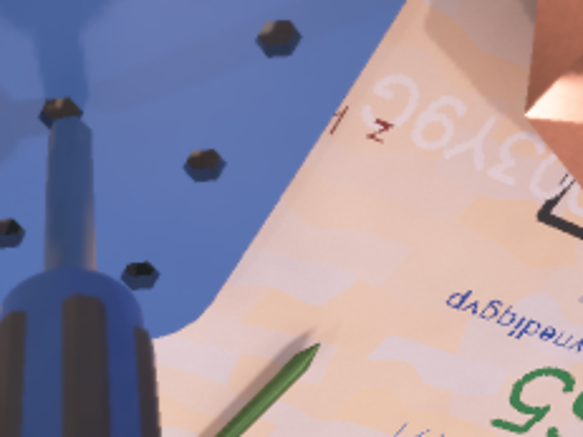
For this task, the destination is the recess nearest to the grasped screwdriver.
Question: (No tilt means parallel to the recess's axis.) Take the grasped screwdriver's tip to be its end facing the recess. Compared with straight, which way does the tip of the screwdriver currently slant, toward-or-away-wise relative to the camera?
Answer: Away from the camera

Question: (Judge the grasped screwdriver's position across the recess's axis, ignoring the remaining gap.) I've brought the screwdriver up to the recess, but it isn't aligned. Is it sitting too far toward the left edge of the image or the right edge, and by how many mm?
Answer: The right edge, 2 mm

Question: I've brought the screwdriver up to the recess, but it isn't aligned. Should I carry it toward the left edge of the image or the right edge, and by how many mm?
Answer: The left edge, 2 mm
